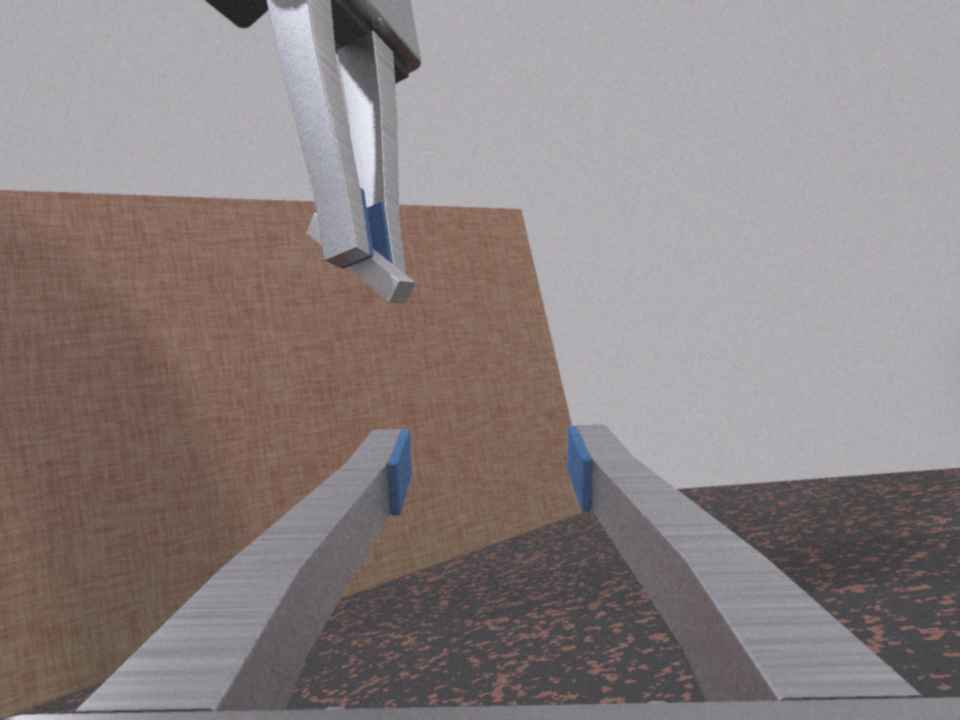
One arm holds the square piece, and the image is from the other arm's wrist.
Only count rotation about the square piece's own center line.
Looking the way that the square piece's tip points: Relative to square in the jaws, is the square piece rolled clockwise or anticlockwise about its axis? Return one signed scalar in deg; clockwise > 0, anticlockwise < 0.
+15
